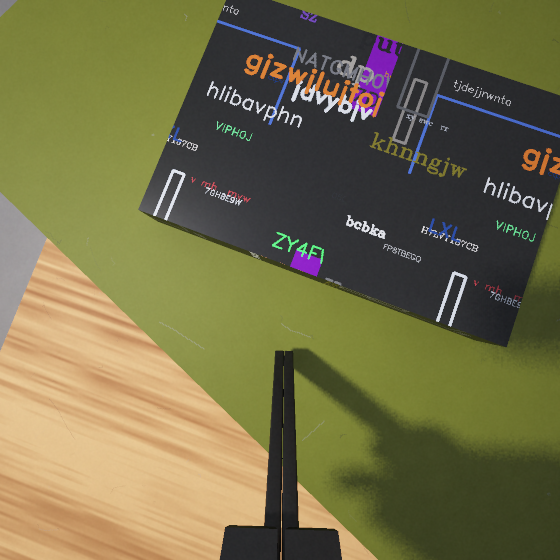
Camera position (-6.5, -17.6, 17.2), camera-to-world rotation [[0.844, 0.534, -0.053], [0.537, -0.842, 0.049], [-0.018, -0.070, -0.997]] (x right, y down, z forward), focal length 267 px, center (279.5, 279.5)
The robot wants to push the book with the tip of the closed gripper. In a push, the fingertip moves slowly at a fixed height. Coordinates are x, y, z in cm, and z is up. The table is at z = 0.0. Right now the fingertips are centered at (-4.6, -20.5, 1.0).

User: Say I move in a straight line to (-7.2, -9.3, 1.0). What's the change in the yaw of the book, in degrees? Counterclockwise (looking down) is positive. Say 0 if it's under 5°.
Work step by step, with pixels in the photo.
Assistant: The push goes from (284, 357) to (347, 179).
In the photo, it goes mostly up.
The center of mass is at (355, 167).
The push's line passes through the center of mass.
Pushing up, through the center of mass, slides it with almost no turn.
Answer: 0
